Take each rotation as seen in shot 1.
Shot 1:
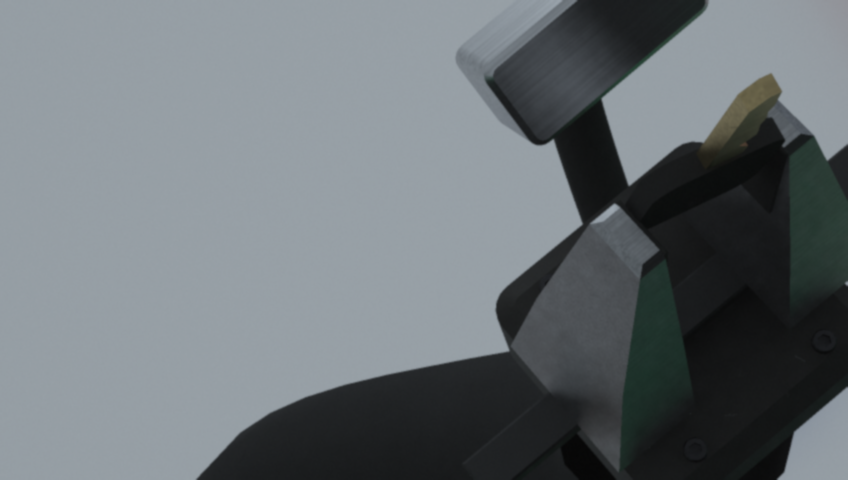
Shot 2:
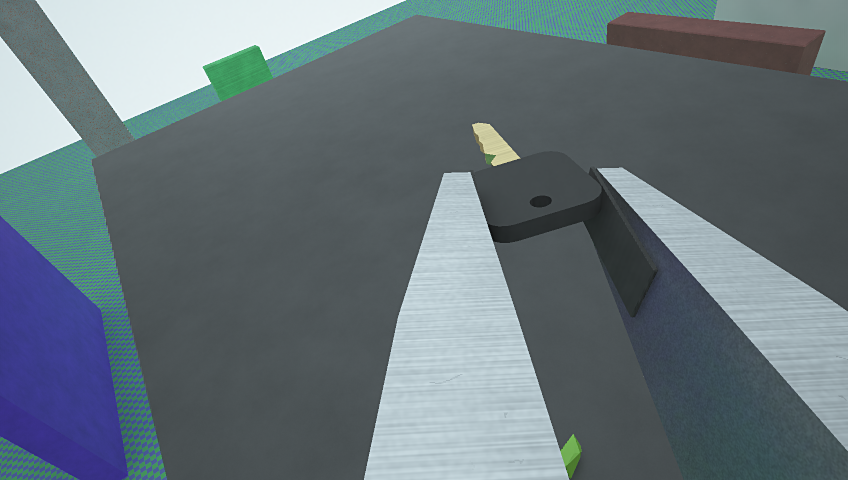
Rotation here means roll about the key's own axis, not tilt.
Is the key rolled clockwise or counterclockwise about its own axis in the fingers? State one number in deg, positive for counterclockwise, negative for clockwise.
-13
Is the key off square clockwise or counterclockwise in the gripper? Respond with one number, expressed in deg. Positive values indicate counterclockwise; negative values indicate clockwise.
-13
